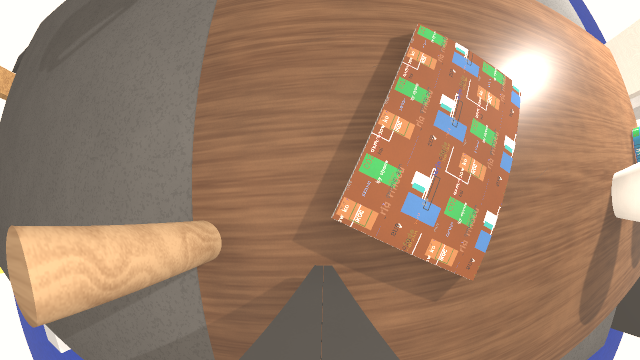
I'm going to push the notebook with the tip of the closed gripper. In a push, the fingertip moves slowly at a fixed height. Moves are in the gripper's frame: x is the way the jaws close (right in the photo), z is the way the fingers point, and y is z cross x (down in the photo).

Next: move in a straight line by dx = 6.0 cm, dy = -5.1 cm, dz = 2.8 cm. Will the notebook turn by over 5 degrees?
No
